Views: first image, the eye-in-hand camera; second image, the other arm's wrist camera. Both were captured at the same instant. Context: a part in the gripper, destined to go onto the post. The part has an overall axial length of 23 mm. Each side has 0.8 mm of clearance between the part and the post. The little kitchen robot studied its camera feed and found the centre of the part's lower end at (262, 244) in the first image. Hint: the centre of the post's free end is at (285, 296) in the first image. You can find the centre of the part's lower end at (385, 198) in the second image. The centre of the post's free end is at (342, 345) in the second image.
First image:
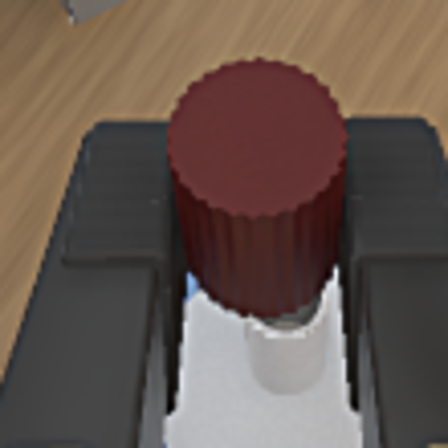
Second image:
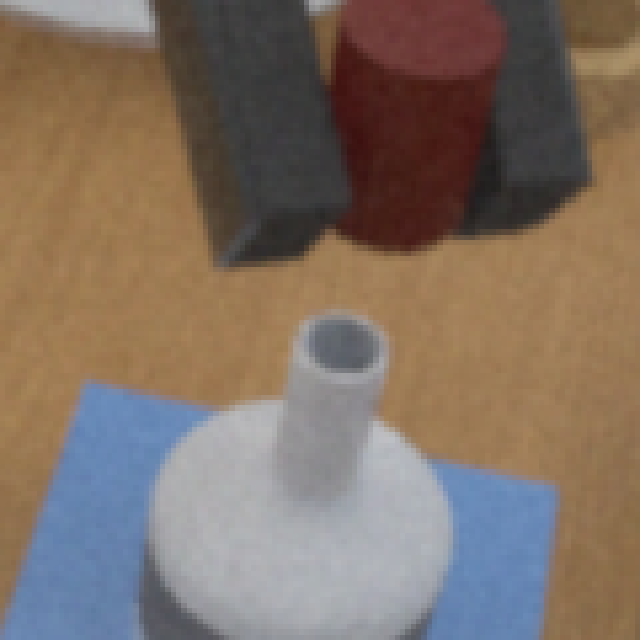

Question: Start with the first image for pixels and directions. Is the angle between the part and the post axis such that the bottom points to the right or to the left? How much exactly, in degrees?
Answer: 0°
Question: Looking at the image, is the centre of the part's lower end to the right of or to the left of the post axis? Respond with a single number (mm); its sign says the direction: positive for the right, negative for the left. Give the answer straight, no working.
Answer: -2.3
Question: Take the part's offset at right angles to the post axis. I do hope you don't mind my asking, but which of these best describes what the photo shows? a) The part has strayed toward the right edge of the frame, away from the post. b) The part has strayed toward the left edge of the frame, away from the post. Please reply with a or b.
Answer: b
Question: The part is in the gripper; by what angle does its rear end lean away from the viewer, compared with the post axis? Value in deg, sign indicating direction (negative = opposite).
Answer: 0
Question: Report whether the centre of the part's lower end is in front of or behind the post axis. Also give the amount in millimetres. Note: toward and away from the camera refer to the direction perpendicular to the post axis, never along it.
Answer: 2.1 mm in front
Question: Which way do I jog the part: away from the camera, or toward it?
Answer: away
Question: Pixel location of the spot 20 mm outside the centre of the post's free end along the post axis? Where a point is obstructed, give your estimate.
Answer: (283, 222)
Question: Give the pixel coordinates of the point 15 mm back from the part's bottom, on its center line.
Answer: (258, 176)
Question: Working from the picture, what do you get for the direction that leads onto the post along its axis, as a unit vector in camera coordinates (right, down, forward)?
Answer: [0.04, 0.60, 0.80]
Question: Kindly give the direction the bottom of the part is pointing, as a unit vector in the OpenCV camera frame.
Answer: [0.03, 0.61, 0.80]
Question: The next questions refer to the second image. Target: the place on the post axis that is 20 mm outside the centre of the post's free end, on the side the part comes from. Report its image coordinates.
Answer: (372, 210)
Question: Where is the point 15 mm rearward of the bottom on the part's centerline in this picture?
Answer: (410, 87)
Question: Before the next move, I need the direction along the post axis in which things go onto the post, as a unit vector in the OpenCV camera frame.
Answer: [-0.05, 0.70, 0.71]
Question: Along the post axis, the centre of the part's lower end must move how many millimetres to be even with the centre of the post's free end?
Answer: 19.3 mm
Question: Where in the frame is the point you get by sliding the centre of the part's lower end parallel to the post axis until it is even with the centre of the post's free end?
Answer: (356, 328)
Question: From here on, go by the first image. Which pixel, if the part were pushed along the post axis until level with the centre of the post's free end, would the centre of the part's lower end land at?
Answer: (266, 314)
